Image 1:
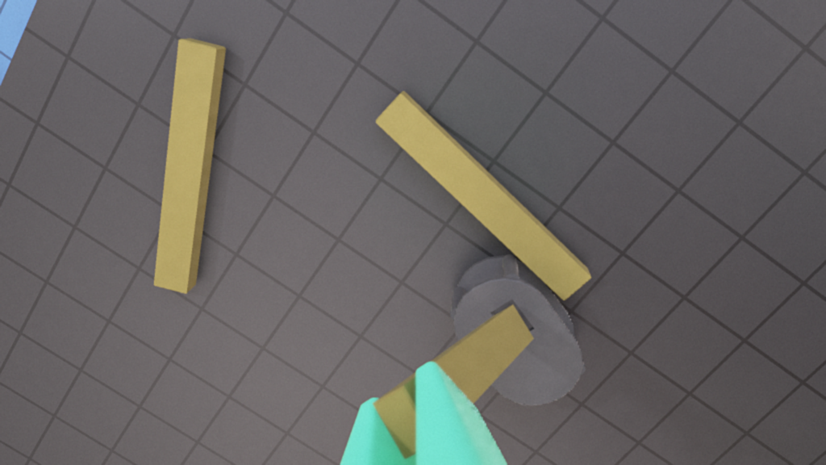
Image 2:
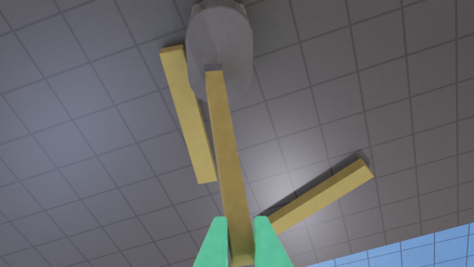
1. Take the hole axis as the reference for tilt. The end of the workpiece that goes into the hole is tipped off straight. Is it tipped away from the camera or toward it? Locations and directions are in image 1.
away
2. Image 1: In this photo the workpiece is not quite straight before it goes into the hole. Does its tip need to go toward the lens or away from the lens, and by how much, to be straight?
Toward the lens, 16°
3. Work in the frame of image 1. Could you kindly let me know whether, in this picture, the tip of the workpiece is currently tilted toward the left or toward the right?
The tip is tilted toward the right.
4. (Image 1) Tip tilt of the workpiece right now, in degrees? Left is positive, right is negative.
-15°
